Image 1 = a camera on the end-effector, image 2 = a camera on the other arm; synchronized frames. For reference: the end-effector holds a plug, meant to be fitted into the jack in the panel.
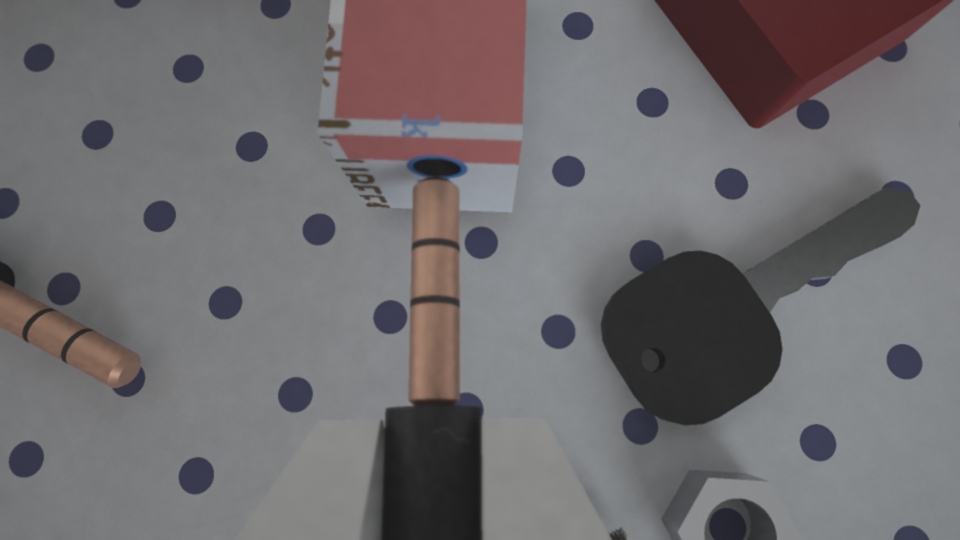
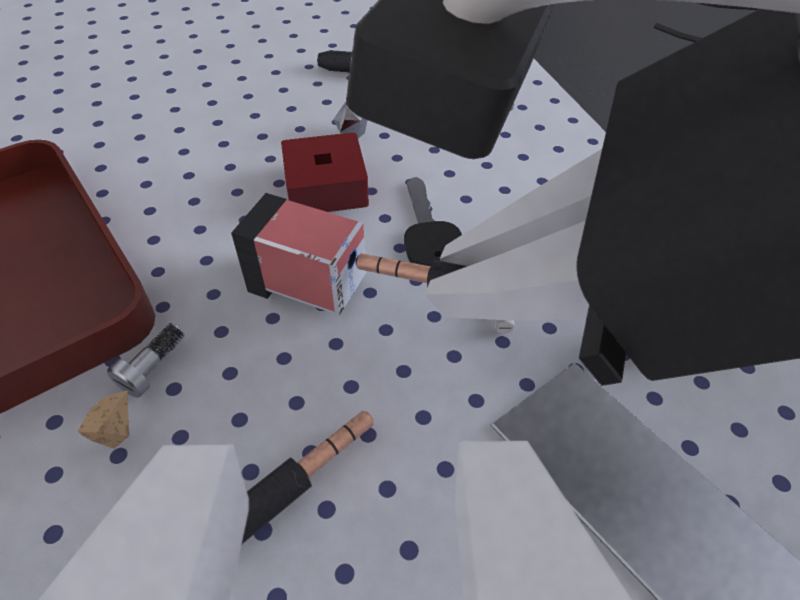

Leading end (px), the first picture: [436, 183]
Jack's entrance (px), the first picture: [437, 167]
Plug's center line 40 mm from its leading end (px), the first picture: [433, 495]
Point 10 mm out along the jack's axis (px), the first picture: [432, 238]
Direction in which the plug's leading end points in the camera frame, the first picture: [-0.01, -0.96, 0.27]
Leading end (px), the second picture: [357, 260]
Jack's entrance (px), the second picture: [352, 259]
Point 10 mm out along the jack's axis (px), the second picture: [375, 266]
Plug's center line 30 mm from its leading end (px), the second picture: [432, 275]
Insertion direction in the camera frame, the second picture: [-0.92, -0.30, 0.25]
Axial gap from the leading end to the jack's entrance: 2.4 mm
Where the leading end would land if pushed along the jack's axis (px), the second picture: [352, 259]
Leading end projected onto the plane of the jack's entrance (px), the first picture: [437, 167]

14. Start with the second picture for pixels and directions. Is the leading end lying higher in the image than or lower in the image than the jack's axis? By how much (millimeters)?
Higher, 0.1 mm

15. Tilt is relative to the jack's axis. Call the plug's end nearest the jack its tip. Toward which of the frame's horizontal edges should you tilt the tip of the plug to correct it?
Toward the top edge

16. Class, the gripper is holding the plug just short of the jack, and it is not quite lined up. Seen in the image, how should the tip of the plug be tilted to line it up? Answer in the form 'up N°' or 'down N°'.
up 6°

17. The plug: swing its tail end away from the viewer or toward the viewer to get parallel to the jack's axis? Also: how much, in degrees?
Away, 2 degrees

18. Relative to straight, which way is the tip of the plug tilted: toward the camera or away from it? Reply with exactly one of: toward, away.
away

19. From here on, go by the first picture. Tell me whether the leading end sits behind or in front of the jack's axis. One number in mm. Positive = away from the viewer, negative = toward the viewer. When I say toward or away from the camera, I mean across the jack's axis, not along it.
-0.1

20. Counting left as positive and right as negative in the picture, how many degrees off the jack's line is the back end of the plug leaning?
-3°

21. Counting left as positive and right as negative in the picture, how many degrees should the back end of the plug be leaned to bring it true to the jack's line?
3°
